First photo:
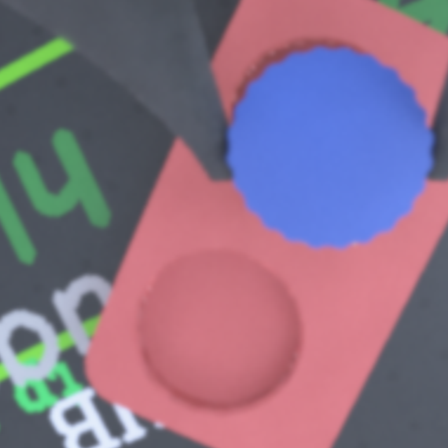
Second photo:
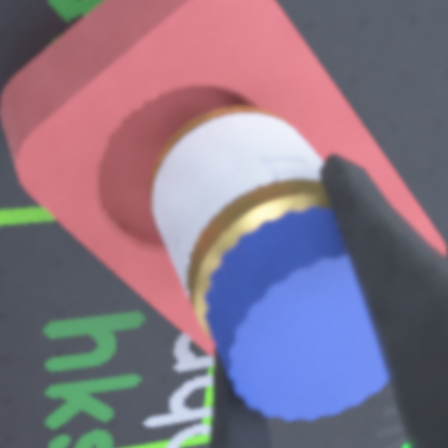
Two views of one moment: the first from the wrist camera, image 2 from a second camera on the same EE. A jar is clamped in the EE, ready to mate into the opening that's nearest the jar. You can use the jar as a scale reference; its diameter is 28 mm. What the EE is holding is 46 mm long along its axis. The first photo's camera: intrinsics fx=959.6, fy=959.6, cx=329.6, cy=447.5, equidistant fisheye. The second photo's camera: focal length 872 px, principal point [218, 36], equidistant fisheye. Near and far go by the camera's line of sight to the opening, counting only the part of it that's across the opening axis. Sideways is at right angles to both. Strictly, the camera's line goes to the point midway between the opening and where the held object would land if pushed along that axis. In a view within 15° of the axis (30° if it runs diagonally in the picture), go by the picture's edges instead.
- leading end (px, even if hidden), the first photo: [329, 155]
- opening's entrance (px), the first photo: [315, 126]
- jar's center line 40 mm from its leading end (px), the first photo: [330, 149]
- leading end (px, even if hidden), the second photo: [227, 177]
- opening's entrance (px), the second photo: [188, 173]
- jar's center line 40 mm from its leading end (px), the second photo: [312, 315]
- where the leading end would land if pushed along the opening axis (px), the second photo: [220, 168]
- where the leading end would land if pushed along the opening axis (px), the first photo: [329, 154]
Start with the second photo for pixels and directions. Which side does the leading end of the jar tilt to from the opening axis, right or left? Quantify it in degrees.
right, 3°
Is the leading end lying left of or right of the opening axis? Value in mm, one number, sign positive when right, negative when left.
4.9
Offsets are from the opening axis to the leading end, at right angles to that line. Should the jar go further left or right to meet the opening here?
left
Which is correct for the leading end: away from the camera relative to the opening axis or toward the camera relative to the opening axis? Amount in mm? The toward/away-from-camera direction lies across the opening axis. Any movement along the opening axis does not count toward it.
away, 3.0 mm
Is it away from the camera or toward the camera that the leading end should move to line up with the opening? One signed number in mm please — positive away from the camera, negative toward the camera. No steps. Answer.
-3.0
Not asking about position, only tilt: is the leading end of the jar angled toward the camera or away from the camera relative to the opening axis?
away
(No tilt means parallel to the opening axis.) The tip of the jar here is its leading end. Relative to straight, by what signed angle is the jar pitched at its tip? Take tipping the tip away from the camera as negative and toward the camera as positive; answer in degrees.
-5°
